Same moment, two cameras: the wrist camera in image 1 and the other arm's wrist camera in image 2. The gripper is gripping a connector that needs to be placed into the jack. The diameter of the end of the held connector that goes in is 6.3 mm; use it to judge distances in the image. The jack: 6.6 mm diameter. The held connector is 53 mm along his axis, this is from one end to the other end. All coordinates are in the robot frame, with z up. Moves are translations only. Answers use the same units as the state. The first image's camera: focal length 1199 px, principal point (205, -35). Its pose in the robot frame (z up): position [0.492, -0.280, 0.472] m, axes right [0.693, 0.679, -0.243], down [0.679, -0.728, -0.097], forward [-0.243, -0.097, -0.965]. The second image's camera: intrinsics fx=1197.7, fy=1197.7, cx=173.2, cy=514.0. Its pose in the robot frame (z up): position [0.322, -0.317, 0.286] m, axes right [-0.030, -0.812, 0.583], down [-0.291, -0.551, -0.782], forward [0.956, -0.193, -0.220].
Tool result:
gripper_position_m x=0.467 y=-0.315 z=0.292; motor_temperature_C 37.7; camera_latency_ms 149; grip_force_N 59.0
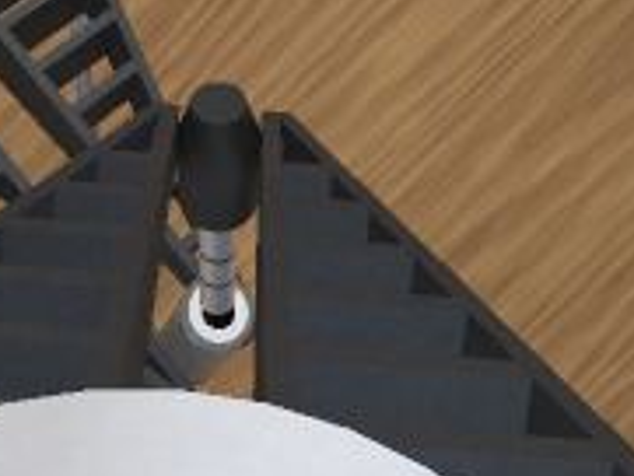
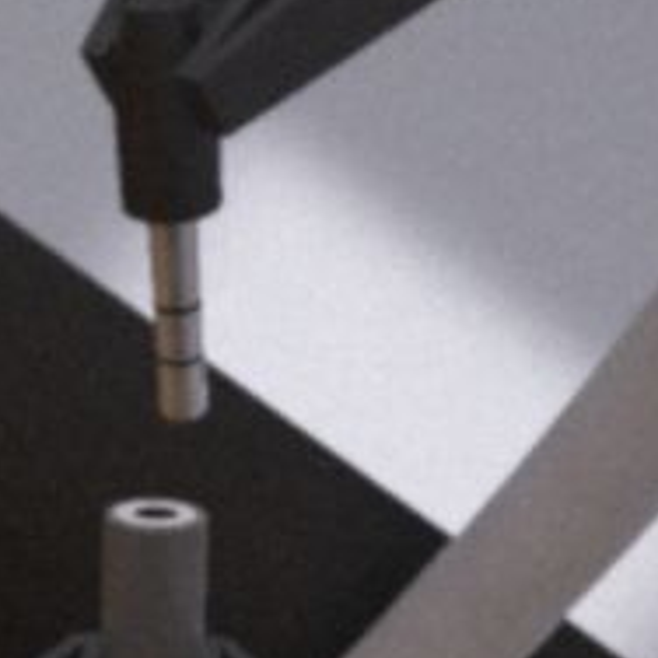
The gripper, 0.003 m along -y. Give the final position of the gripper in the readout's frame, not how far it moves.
x=0.467 y=-0.318 z=0.292
